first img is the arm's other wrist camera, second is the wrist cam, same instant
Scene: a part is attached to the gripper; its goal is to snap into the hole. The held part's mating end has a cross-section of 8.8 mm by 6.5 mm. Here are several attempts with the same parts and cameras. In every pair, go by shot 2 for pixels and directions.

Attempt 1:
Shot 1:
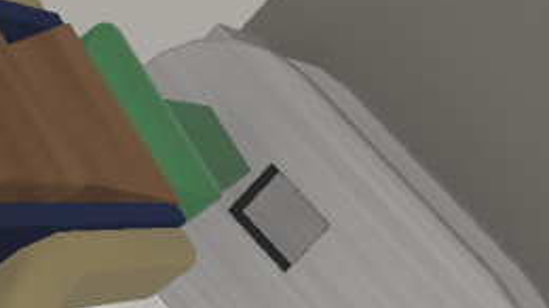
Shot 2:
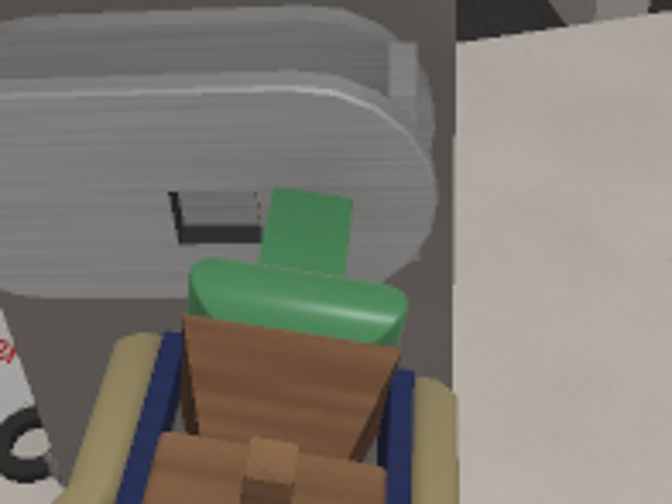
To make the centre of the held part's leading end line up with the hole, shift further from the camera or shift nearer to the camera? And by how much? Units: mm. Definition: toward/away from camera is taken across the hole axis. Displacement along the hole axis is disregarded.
further, 3.2 mm
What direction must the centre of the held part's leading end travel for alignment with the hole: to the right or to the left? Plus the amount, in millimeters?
left, 10.2 mm
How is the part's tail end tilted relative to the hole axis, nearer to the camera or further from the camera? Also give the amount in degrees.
nearer, 0.8 degrees
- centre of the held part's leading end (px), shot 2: x=310, y=214

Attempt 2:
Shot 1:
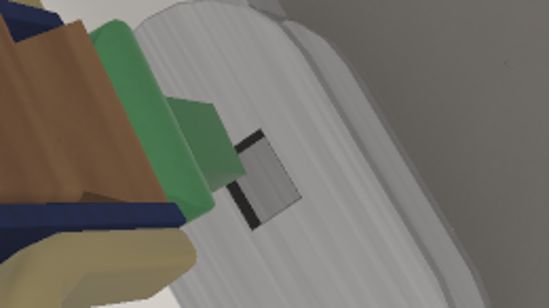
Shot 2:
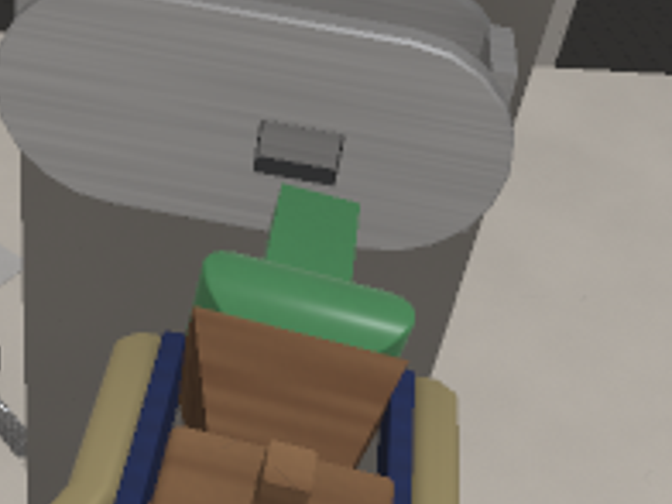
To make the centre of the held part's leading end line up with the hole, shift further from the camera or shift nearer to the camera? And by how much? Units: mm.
nearer, 0.8 mm
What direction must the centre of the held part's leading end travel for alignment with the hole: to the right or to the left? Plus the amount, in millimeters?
left, 3.0 mm
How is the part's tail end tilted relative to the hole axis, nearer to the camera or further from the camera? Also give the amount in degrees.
further, 0.6 degrees
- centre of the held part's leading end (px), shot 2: x=314, y=214
